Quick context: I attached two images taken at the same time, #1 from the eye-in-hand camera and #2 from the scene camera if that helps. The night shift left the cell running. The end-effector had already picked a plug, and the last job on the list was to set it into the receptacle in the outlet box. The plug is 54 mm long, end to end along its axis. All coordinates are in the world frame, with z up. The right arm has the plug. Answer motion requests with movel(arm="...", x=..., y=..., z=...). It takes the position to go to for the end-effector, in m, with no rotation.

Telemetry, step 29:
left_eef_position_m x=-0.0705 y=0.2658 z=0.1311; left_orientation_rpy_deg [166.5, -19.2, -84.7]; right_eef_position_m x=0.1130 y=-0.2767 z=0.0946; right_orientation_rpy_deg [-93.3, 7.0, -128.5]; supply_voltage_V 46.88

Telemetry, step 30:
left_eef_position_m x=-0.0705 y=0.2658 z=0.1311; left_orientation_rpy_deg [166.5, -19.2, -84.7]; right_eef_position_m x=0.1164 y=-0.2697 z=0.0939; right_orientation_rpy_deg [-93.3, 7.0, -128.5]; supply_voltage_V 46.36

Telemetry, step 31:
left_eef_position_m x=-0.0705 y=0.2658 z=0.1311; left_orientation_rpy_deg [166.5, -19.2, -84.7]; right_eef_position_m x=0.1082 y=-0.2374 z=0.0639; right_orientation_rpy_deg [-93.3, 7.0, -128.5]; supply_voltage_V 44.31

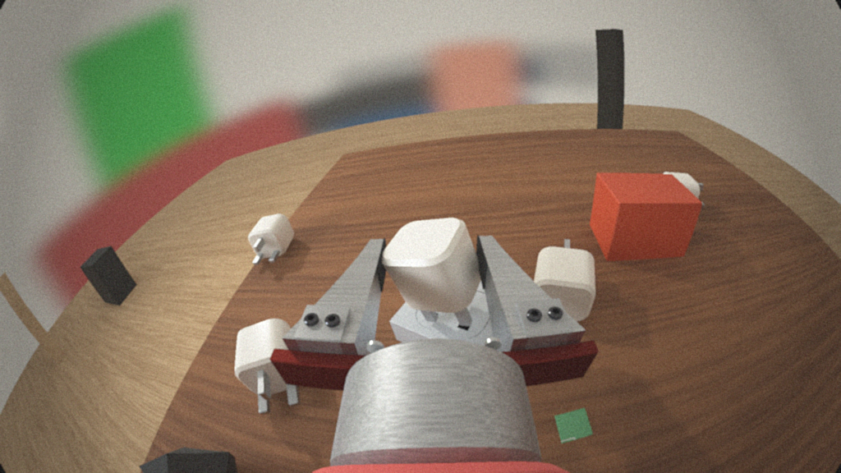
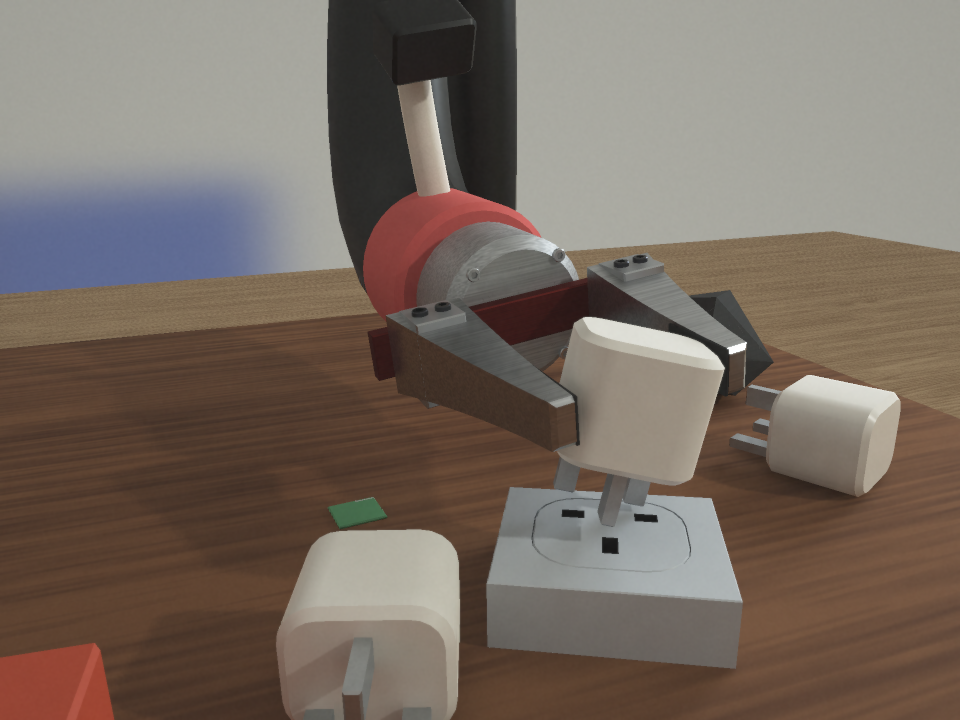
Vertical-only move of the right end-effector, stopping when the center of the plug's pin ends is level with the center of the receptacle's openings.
movel(arm="right", x=0.1082, y=-0.2374, z=0.0585)
